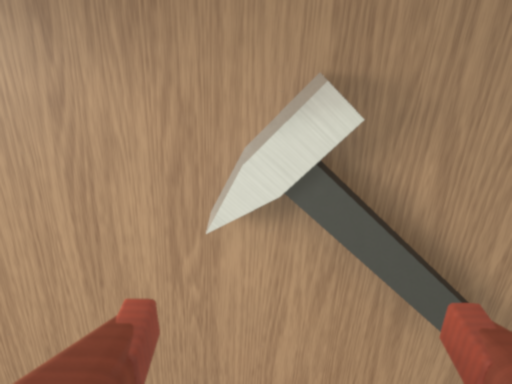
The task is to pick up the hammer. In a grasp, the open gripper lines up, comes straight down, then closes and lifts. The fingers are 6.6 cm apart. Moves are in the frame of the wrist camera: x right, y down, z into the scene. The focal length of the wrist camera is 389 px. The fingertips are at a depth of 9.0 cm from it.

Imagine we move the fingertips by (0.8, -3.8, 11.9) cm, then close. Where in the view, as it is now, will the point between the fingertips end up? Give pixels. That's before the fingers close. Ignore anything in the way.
(290, 176)

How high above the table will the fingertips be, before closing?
3.0 cm

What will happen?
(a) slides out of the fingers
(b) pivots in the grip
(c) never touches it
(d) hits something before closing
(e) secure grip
c

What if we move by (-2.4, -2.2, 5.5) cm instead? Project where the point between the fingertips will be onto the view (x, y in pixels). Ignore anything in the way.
(218, 212)

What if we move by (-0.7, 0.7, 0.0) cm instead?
(271, 349)

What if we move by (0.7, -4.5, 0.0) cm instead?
(331, 127)

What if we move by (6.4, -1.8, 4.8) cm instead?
(462, 224)
